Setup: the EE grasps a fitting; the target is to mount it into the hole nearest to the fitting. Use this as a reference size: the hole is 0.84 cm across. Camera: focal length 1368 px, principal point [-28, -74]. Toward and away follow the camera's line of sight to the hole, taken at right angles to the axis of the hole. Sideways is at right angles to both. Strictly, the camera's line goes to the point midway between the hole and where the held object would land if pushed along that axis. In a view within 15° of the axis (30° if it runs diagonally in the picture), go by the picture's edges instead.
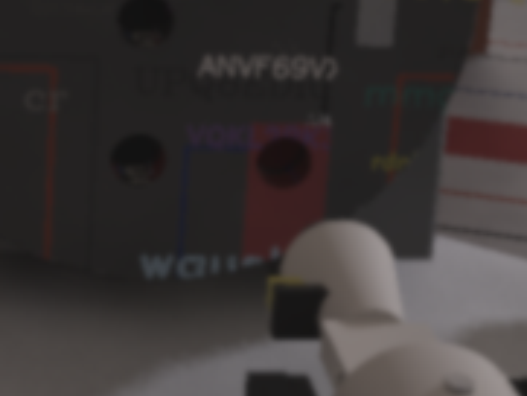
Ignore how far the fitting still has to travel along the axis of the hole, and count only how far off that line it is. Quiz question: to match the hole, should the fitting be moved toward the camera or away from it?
Toward it
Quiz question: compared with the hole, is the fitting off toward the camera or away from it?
Away from it
